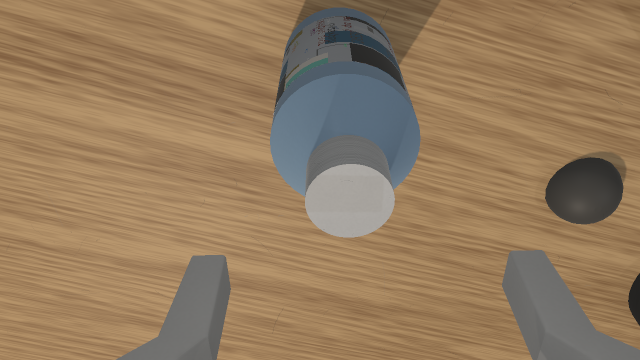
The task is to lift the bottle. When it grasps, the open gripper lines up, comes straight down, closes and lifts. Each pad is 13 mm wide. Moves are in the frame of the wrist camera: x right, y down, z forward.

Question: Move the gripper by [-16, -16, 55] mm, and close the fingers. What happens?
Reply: It slips out of the fingers as they lift.

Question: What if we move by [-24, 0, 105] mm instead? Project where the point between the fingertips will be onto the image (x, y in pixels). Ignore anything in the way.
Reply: [293, 231]

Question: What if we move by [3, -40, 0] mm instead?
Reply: [378, 116]
